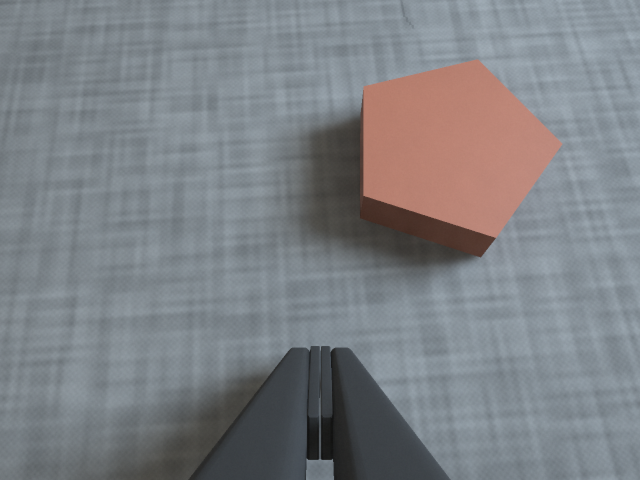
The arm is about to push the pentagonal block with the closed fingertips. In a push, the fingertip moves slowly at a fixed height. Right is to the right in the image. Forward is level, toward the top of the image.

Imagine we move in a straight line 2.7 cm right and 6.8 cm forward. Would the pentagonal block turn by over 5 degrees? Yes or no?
Yes

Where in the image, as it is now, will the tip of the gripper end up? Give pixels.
(407, 135)

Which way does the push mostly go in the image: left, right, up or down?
up

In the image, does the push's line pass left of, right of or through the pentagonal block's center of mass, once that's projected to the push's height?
Left of it

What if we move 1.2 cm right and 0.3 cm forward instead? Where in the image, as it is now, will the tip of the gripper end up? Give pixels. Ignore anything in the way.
(367, 353)

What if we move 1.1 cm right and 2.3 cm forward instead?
(361, 278)

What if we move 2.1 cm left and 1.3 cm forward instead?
(241, 312)

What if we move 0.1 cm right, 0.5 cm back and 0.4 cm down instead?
(325, 385)
